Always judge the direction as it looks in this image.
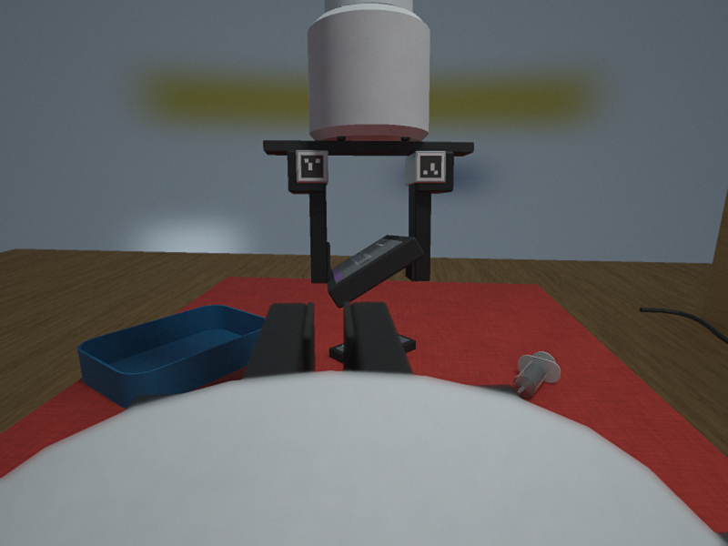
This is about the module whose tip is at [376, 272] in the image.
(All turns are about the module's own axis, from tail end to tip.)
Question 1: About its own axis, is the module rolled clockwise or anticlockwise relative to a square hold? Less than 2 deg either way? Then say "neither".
Anticlockwise
